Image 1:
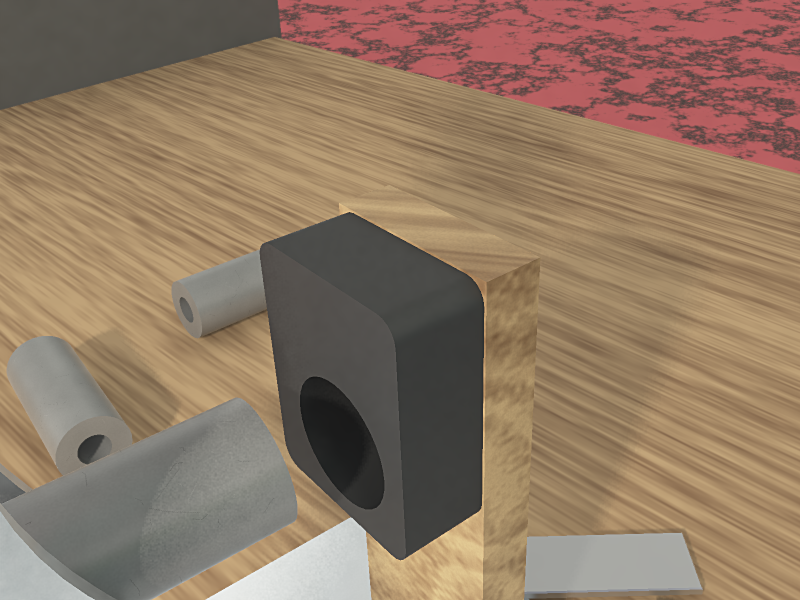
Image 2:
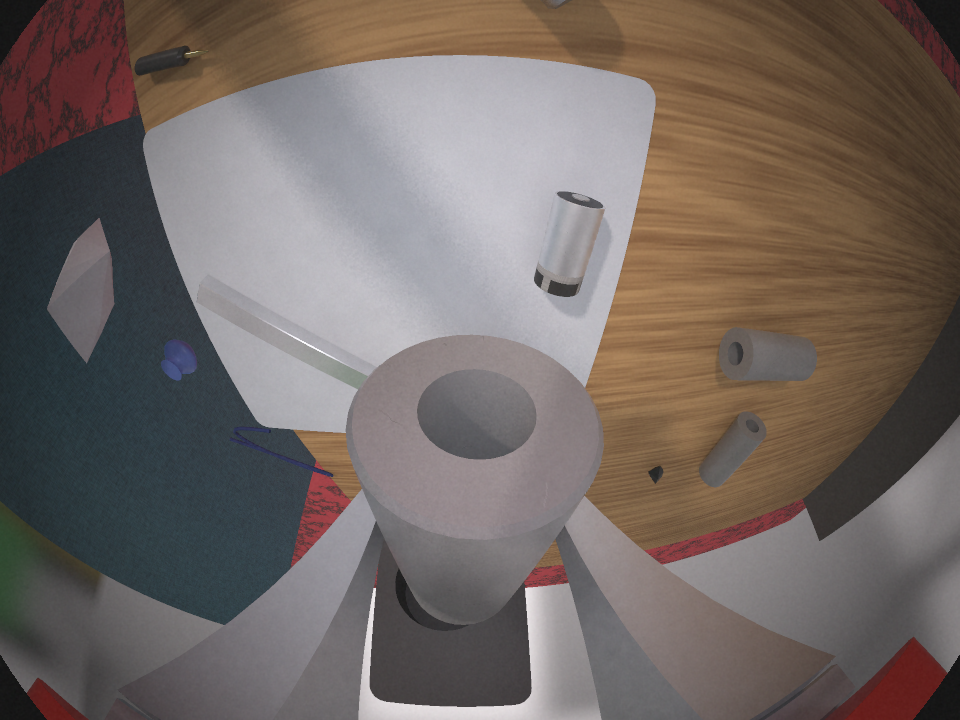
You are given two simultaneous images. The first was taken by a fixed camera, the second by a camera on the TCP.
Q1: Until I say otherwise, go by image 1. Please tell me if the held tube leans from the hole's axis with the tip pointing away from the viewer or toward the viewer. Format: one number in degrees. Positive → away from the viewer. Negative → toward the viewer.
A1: -4
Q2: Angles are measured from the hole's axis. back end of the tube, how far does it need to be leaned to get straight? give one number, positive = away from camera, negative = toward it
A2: -4°
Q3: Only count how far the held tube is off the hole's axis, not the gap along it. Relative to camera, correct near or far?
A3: Near
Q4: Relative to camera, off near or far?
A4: Far
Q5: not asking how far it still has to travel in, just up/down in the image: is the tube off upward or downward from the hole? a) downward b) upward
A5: b
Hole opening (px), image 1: (340, 443)
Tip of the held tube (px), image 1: (262, 460)
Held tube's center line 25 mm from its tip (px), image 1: (183, 499)
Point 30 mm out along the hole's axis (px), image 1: (252, 489)
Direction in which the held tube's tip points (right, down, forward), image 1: [0.81, -0.36, 0.46]
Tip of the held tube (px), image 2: (462, 575)
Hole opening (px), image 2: (444, 584)
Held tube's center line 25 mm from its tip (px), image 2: (463, 556)
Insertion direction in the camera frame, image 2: [-0.01, 0.74, 0.68]
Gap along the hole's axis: 22 mm
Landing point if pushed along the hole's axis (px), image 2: (463, 585)
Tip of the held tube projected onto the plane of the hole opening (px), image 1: (324, 428)
